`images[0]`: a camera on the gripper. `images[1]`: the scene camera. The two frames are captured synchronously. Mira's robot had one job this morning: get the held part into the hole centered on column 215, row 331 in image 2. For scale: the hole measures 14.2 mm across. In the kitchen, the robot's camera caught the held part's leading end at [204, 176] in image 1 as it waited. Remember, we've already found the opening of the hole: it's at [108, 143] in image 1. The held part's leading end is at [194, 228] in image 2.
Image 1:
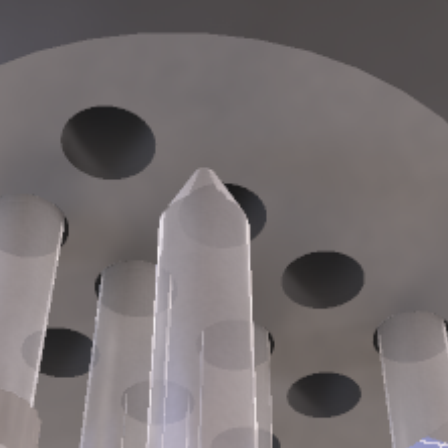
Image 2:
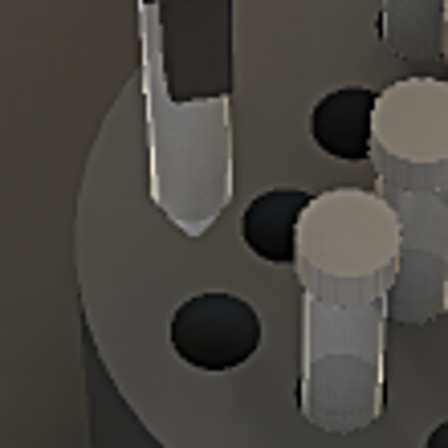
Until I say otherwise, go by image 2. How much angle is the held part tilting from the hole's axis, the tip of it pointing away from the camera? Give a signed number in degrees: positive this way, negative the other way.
-0.6
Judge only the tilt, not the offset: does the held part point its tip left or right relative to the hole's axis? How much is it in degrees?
0.9 deg right
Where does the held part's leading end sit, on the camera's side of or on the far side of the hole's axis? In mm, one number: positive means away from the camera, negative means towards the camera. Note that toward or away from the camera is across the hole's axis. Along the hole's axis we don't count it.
14.3
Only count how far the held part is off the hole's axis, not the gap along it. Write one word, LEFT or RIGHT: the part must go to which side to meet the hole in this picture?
RIGHT
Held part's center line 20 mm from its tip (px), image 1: [203, 274]
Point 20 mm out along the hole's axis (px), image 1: [95, 236]
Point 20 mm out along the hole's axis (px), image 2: [214, 263]
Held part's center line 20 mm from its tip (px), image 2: [190, 155]
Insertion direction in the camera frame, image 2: [0.00, 0.50, 0.87]
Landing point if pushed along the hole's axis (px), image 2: [195, 254]
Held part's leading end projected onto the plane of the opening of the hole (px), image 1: [205, 142]
